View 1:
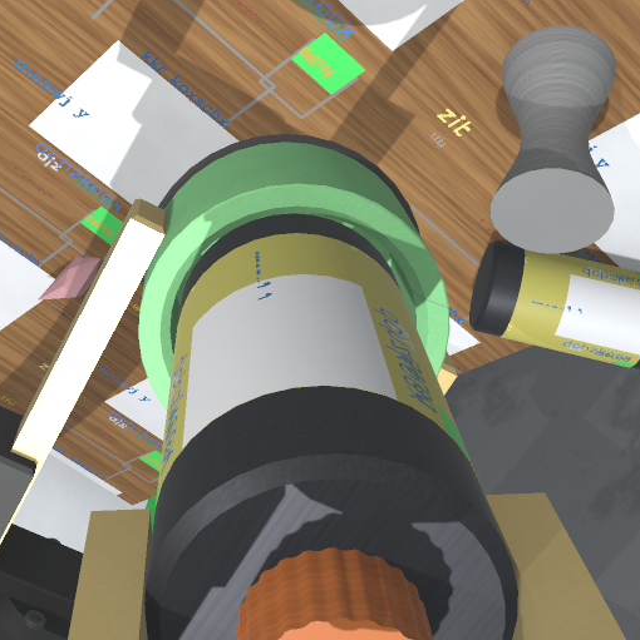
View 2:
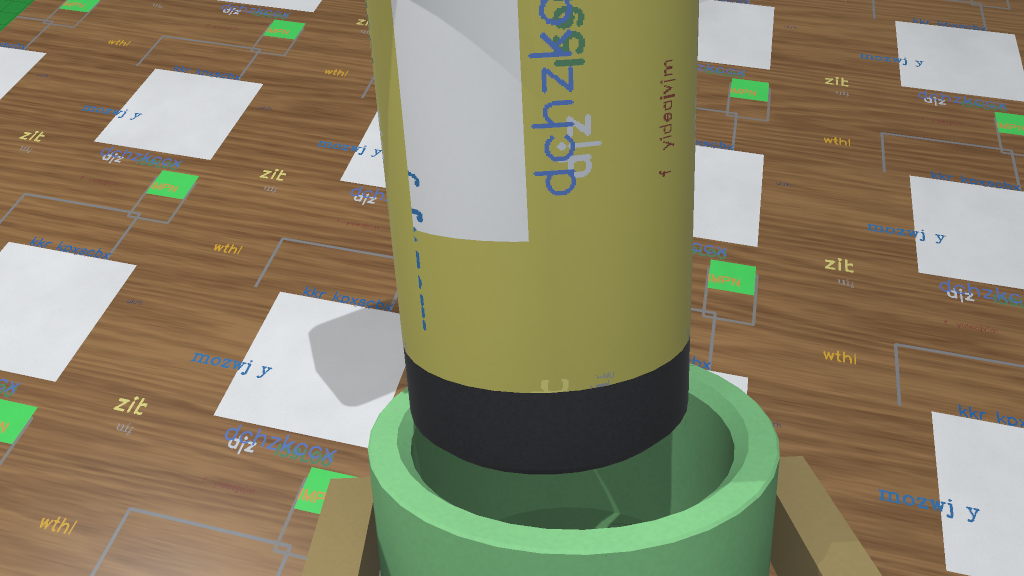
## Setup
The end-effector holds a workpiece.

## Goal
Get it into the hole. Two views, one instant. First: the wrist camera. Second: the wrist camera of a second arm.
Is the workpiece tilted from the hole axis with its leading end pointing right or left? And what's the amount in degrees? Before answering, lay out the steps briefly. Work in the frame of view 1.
Leading end at [290, 315]
50 mm back along its center line: [306, 441]
If it were straight, that would be at [314, 441]
The difference has a component of 7.6 px left
At about 6.4 px/mm, that's 7.6 / 6.4 = 1.2 mm
Its tail end leans asin(1.2 / 50) = 1° that way, so its leading end points right
Final answer: Right, 1°

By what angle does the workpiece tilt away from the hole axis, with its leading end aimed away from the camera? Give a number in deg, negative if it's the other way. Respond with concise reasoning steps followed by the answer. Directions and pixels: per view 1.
Leading end at [290, 315]
50 mm back along its center line: [306, 441]
If it were straight, that would be at [314, 441]
The difference has a component of 1.4 px closer to the camera
At about 5.56 px/mm, that's 1.4 / 5.56 = 0.3 mm
Its tail end leans asin(0.3 / 50) = 0° that way
Final answer: 0

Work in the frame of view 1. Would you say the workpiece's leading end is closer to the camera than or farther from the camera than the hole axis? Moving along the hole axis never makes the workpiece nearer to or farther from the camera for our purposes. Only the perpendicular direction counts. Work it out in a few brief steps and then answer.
View 1: leading end at [290, 315], hole at [294, 334]
View 2: leading end at [548, 404], hole at [570, 423]
Let g be the gap along the axis, d the offset away from view 1's camera, and s the offset to the right in view 1
s ≈ -0.1 mm
In view 1 it looks -3.8 mm out along the axis: 0.42 g + 0.91 d = -3.8
In view 2 it looks 3.1 mm out along the axis: 0.87 g - 0.35 d + 0.34 s = 3.1
Solving: g = 1.6 mm, d = -4.9 mm
Final answer: Closer

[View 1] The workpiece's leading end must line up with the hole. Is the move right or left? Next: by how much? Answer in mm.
Right, 0.1 mm
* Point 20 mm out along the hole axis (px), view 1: [302, 378]
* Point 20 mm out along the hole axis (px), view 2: [569, 306]
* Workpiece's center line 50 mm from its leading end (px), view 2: [535, 92]
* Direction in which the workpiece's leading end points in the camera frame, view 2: [0.05, 0.94, 0.35]
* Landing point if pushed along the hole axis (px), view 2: [548, 413]
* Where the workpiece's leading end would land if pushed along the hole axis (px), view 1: [289, 312]

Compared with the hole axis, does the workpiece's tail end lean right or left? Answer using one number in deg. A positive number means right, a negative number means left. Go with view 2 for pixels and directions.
-1
